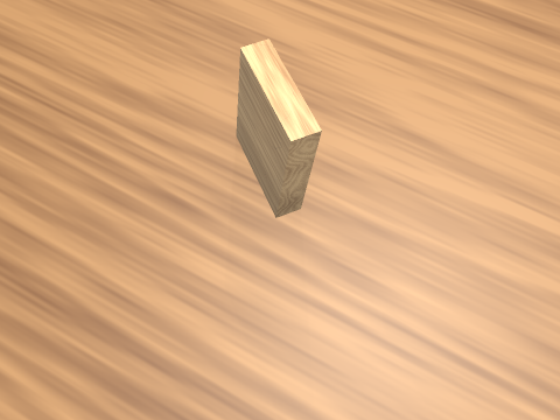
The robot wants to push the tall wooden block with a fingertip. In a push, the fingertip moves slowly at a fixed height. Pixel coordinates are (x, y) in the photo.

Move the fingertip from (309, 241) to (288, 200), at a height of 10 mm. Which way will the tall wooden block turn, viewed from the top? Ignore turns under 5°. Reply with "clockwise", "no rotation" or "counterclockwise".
no rotation
